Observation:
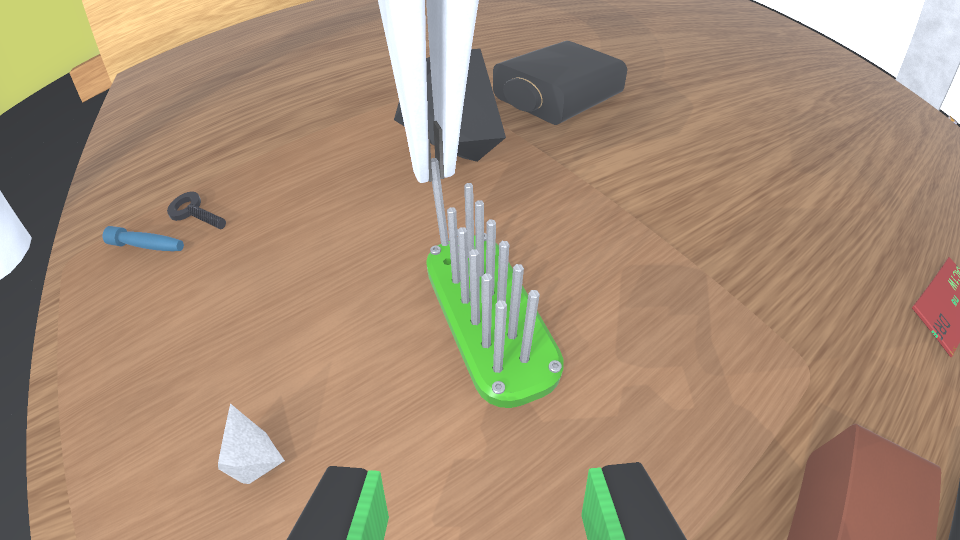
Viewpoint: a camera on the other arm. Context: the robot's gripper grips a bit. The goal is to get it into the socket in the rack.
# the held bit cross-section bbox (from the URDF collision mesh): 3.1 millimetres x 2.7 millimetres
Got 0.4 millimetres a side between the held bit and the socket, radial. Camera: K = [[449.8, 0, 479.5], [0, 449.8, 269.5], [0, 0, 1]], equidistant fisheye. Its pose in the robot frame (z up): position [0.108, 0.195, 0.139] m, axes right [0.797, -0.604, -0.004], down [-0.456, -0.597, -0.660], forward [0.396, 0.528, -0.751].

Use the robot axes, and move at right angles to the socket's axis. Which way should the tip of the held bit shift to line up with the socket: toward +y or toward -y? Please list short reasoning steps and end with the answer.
Move to the right ≈ 0.4 mm, along [0.86, -0.51, 0.00]
Move away from the viewer ≈ -1.7 mm, along [0.51, 0.86, 0.00]
y: 0.4 × -0.51 + -1.7 × 0.86 = -1.7 mm
Answer: -y

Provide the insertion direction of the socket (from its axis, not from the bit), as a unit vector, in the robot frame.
[0.00, 0.00, -1.00]

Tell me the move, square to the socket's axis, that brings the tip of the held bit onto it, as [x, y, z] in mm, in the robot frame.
[-0.5, -1.7, 0.0]

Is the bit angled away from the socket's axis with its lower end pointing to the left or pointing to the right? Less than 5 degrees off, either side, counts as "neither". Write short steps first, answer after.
Lower end at (445, 243)
30 mm back along its center line: (436, 181)
If it were straight, that would be at (439, 181)
The difference has a component of 3.5 px to the left
At about 2.95 px/mm, that's 3.5 / 2.95 = 1.2 mm
Its rear end leans asin(1.2 / 30) = 2° that way, so its lower end points to the right
Answer: neither

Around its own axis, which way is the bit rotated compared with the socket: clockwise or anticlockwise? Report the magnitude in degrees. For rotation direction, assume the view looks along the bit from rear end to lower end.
Can't tell exactly from this view: probably between 19 degrees clockwise and 22 degrees anticlockwise. I'd look again from closer, or from another side.

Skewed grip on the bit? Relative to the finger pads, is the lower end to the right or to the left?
right

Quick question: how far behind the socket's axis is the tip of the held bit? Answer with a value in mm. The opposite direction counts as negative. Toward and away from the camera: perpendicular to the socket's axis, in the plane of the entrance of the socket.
1.7

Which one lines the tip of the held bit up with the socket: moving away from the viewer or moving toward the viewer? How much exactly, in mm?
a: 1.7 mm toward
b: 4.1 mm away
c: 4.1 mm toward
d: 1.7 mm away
a
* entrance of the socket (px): (447, 261)
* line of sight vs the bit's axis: 45 degrees
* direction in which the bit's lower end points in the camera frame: [0.04, 0.66, 0.75]
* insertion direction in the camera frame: [0.00, 0.66, 0.75]
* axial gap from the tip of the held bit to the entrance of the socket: 8.3 mm
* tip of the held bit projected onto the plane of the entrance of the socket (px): (446, 258)
